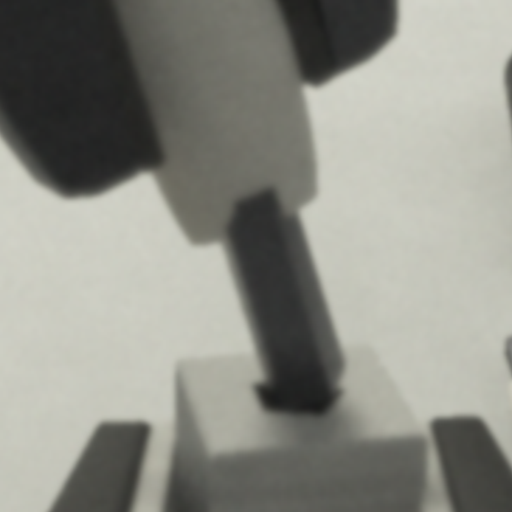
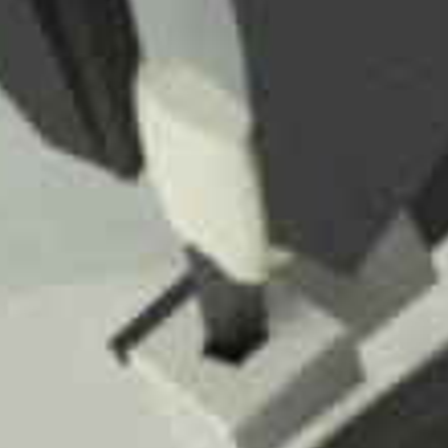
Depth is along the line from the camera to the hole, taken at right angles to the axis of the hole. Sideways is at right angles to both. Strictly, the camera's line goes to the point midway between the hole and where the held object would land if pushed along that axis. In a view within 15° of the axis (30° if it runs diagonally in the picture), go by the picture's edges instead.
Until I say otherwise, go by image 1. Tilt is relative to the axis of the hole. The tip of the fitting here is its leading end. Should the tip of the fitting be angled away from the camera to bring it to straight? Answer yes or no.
no
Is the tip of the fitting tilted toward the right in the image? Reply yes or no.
yes
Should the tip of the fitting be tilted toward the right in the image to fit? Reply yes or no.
no
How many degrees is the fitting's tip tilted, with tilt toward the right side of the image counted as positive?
17°
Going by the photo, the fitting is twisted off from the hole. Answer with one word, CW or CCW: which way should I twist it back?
CW
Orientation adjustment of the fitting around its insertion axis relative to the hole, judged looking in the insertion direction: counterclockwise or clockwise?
clockwise
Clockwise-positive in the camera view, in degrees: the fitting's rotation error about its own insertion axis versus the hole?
-6°
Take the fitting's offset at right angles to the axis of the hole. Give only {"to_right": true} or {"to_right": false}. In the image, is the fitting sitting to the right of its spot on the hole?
{"to_right": true}
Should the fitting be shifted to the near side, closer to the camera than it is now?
No
